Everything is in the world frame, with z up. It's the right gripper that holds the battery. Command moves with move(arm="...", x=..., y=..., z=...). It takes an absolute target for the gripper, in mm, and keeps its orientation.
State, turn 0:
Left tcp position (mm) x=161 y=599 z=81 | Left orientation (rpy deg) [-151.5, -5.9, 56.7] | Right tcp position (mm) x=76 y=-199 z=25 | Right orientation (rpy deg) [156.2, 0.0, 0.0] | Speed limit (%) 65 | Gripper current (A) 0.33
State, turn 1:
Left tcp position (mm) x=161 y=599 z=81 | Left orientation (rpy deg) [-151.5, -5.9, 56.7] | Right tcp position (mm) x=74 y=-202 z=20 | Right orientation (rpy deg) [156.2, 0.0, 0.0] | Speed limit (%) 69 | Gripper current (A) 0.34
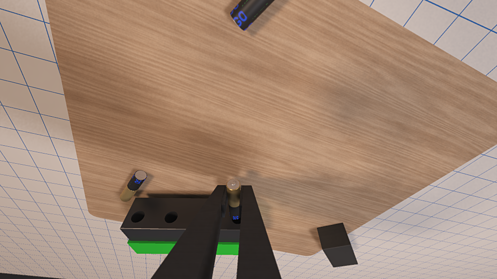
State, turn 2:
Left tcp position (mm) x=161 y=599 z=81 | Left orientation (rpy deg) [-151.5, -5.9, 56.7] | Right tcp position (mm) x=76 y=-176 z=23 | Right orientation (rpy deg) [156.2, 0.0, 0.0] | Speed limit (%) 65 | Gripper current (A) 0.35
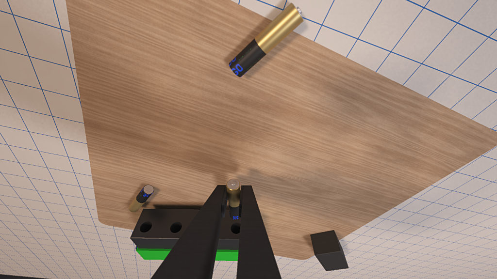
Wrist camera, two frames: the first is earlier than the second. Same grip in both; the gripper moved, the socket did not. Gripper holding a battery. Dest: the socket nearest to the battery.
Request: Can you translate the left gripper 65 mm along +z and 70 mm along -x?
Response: move(arm="left", x=91, y=599, z=146)
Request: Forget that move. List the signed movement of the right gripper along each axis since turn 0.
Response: x=0 y=23 z=-2
